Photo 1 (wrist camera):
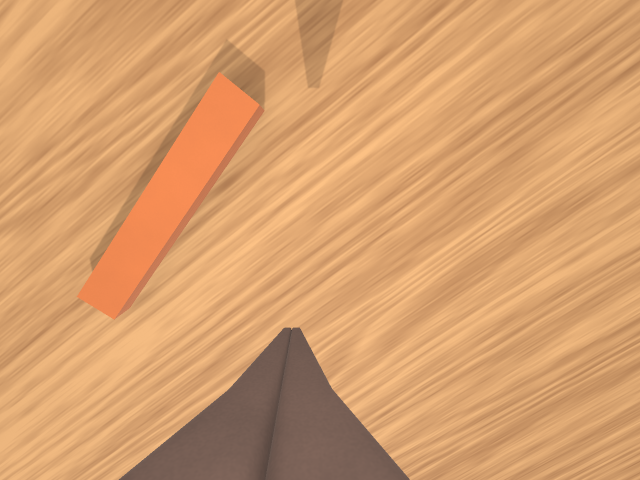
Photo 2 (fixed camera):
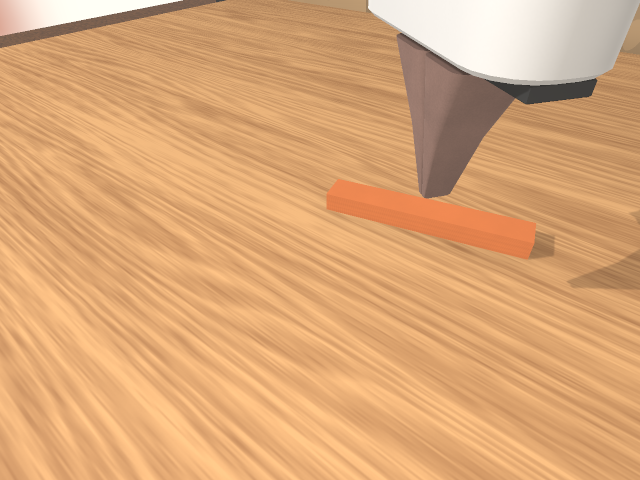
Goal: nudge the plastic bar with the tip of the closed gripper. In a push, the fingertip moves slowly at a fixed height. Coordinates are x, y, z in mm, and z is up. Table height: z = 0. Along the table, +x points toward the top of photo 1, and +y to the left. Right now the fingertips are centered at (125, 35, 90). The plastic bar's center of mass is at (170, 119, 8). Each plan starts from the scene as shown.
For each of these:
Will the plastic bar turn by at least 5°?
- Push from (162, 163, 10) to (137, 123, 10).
Yes
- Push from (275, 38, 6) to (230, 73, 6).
No
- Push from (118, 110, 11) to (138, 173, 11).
Yes
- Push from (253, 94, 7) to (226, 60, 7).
Yes
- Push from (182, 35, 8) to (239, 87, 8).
Yes
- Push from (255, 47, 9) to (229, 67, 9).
No
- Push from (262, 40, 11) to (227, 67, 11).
No
